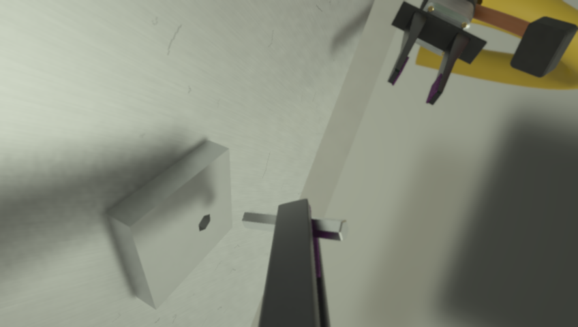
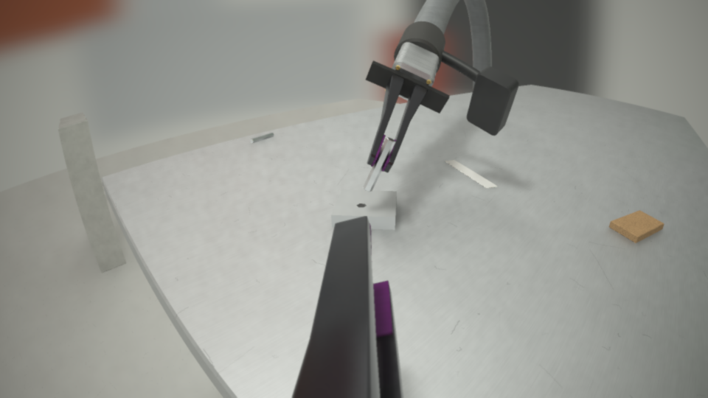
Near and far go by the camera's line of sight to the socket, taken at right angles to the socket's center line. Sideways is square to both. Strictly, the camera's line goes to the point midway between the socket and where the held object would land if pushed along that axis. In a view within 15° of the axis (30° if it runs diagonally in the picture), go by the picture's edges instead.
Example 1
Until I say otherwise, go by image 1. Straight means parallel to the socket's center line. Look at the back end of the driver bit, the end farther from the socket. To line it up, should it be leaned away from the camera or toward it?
Away
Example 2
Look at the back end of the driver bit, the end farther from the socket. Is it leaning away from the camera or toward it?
Toward it
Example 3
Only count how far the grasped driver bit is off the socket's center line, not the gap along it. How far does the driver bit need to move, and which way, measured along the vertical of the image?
10 mm toward the bottom
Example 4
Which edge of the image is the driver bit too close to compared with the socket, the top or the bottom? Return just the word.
top
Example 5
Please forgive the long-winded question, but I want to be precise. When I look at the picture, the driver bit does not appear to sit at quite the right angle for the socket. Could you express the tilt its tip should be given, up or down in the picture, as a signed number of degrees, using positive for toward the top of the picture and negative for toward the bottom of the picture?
+14°
